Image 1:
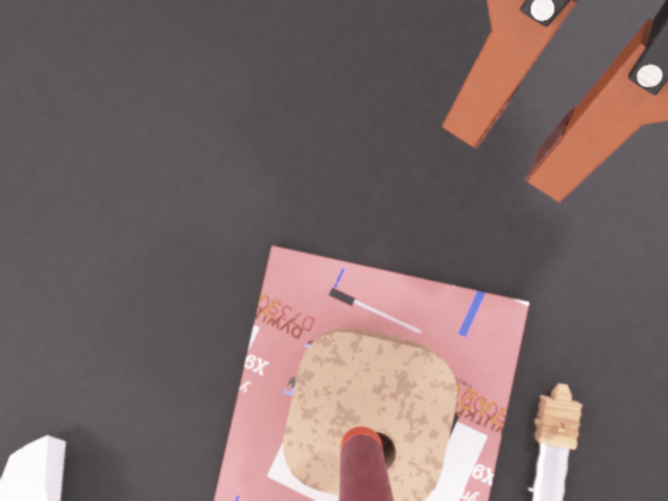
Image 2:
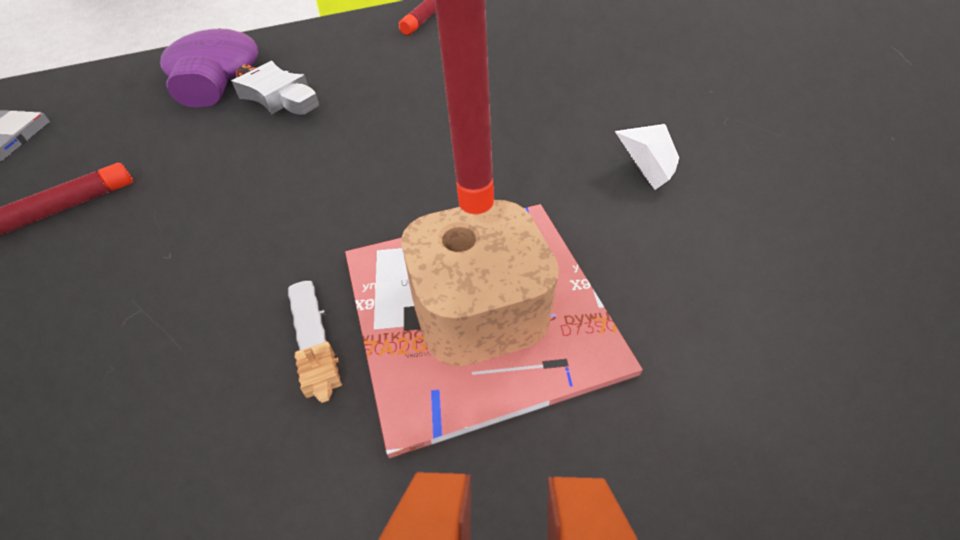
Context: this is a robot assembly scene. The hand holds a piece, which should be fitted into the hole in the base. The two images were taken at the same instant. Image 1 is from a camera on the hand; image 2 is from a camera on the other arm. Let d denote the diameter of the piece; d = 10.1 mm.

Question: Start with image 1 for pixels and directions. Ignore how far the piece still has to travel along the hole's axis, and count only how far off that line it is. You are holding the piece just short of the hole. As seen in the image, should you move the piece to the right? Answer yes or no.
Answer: Yes

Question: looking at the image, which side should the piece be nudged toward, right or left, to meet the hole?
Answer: right

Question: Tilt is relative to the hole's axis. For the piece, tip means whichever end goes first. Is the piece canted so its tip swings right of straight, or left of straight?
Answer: Left

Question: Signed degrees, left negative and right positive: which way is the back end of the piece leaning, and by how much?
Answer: +3°

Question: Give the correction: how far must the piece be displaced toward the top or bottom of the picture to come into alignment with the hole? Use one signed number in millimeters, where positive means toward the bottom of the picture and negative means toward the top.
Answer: +5.8 mm

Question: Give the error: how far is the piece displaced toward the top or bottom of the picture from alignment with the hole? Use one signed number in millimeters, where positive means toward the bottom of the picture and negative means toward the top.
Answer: -5.8 mm

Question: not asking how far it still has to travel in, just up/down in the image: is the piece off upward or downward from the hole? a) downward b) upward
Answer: b
